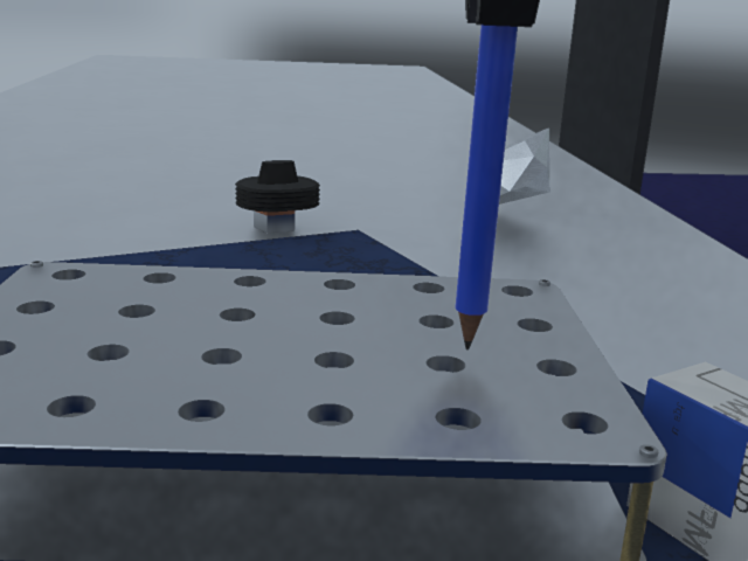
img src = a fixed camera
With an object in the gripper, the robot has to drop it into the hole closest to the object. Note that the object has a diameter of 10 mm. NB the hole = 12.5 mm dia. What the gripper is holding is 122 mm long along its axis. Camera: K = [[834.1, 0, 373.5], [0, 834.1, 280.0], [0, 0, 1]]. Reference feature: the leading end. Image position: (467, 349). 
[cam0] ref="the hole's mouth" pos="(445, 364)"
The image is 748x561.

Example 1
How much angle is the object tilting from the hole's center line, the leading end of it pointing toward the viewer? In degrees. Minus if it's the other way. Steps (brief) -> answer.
If it were straight, the object would be seen about 66° from end-on
It's seen about 65° from end-on
Its rear end leans 66 - 65 = 1° toward the viewer, so its leading end points away from the viewer
Answer: -1

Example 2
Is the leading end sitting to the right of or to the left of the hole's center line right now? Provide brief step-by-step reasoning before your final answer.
Leading end at (467, 349), hole at (445, 364)
Gap along the axis ≈ 4.3 mm
Pushed straight in, it lands at (466, 362)
Its miss has a component of 20.1 px to the right
Scale that way ≈ 3.19 px/mm
Offset = 20.1 / 3.19 = 6.3 mm
Answer: Right

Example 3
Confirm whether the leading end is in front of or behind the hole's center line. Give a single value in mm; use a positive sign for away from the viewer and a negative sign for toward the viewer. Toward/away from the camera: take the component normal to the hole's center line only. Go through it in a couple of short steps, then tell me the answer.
Leading end at (467, 349), hole at (445, 364)
Gap along the axis ≈ 4.3 mm
Pushed straight in, it lands at (466, 362)
Its miss has a component of 3.9 px away from the viewer
Scale that way ≈ 1.33 px/mm
Offset = 3.9 / 1.33 = 2.9 mm
Answer: 2.9
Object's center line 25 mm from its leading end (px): (474, 275)
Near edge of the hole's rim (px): (444, 372)
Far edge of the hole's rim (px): (446, 355)
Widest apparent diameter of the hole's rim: 40 px
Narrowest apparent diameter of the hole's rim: 17 px
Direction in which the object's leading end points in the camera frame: [-0.05, 0.93, 0.36]
